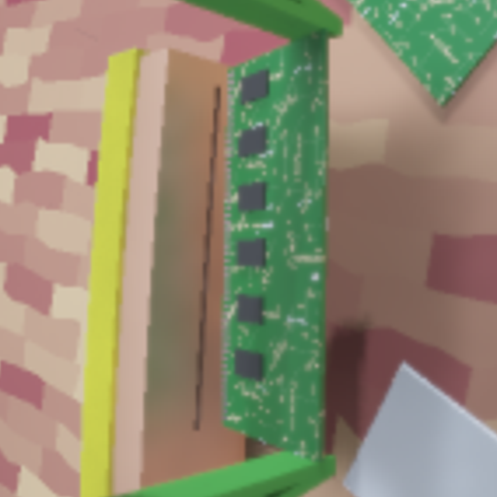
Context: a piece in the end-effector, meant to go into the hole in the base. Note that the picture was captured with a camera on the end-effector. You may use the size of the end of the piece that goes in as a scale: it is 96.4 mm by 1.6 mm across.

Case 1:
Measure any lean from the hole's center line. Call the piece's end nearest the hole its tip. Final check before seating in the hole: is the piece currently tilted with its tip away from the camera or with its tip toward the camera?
It is tilted with its tip 15° away from the camera.
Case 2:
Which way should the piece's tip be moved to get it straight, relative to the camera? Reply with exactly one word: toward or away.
toward
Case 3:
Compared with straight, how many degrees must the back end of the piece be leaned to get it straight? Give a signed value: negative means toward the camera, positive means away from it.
+15°
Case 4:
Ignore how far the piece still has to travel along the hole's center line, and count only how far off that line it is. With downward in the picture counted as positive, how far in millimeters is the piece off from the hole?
-2.4 mm
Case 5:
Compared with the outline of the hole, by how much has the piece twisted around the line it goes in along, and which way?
Anticlockwise, 4°.
